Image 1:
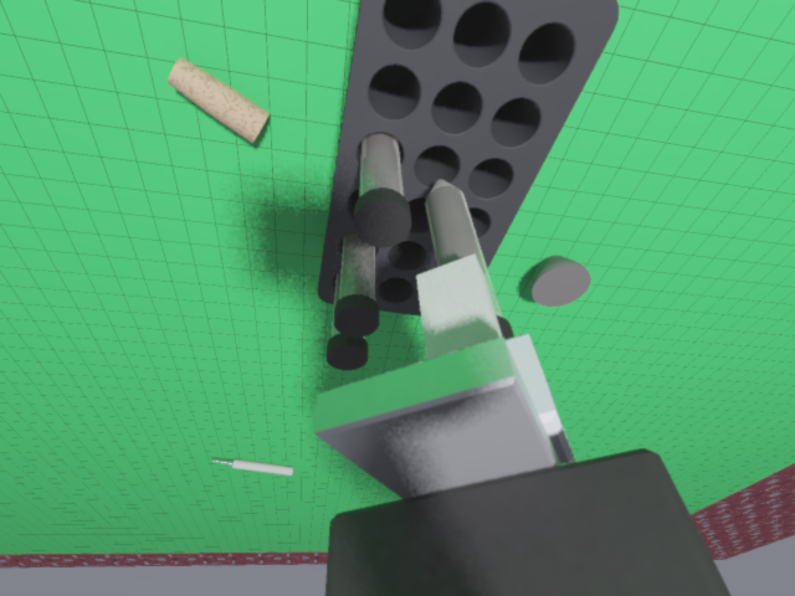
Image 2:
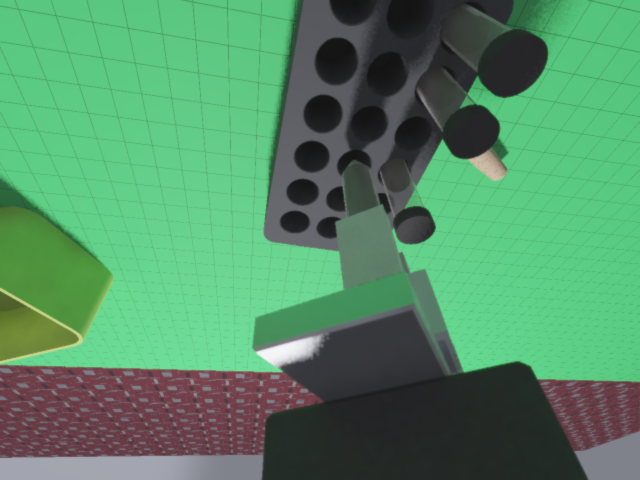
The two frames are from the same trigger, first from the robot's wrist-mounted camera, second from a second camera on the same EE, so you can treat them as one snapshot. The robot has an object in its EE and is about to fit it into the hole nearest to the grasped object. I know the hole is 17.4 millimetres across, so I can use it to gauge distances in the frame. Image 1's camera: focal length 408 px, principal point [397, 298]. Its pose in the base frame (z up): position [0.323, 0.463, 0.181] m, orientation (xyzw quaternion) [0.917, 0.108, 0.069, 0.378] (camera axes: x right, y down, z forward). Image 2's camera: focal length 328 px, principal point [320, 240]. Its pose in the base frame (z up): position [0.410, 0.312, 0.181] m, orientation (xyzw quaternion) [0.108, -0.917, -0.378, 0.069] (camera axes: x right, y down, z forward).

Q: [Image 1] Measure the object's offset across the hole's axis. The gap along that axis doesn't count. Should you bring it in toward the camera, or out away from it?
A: In toward the camera

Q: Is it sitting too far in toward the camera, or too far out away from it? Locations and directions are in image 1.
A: Too far out away from it

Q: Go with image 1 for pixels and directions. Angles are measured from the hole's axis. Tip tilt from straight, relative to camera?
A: 3.0° toward the camera.

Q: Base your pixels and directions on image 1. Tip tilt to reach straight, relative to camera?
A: 3.0° away from the camera.
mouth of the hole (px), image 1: [437, 168]
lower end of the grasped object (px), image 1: [440, 183]
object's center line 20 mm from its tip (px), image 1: [448, 214]
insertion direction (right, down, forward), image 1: [-0.05, -0.71, 0.70]
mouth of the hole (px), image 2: [354, 165]
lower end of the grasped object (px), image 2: [354, 163]
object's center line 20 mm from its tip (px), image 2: [358, 185]
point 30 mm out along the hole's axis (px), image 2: [362, 202]
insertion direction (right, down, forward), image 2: [-0.05, -0.71, 0.70]
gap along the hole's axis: 0.43 cm
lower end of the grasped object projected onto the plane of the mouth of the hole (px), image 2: [353, 158]
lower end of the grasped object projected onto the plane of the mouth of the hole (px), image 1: [438, 177]

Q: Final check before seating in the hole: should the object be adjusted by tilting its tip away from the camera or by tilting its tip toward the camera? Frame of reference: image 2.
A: It should be adjusted by tilting its tip 3.0° toward the camera.

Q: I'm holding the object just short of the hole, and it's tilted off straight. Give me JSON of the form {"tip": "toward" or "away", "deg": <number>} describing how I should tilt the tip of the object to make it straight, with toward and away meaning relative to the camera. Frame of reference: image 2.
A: {"tip": "toward", "deg": 3.0}
